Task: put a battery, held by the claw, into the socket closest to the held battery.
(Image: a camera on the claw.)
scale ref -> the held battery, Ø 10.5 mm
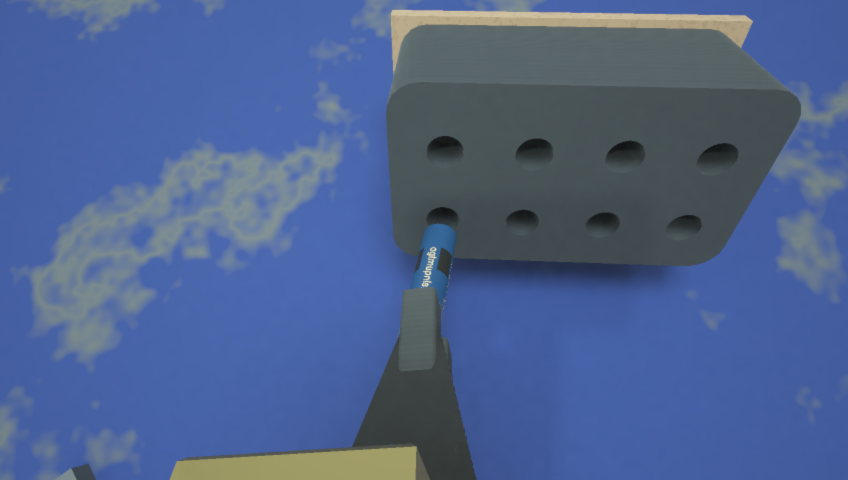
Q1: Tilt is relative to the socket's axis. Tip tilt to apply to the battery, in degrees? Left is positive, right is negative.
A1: +7°
